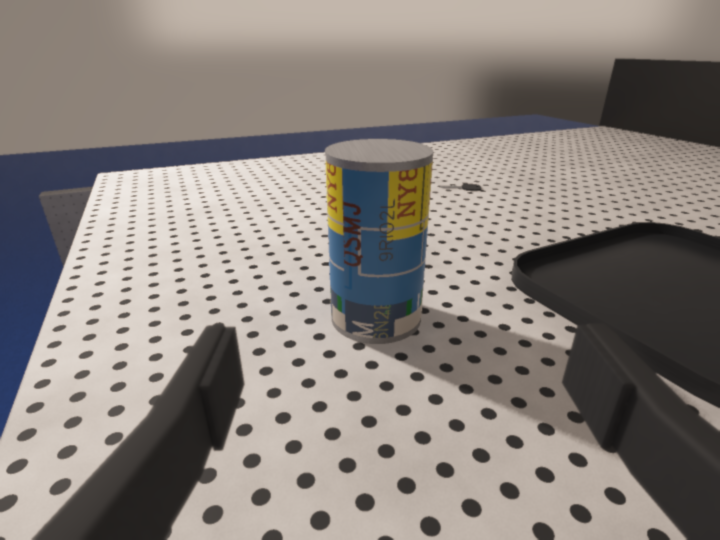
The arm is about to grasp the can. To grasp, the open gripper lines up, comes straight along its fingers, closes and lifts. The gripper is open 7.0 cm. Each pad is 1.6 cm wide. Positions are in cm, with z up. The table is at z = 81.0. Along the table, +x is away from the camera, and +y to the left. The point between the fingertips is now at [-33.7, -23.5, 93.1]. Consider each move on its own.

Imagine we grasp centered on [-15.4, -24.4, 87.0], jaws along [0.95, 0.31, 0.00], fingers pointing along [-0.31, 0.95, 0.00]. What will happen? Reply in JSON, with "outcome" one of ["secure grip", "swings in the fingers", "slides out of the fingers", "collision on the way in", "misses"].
{"outcome": "collision on the way in"}

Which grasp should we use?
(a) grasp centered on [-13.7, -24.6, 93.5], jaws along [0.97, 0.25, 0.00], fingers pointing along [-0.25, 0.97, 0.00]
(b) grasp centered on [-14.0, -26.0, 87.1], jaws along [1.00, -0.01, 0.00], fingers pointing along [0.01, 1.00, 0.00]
(a)

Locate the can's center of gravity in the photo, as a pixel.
[377, 241]

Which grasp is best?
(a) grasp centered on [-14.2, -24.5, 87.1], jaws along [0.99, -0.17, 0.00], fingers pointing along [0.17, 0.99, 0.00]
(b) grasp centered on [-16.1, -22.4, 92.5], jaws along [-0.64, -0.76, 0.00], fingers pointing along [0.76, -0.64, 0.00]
(a)
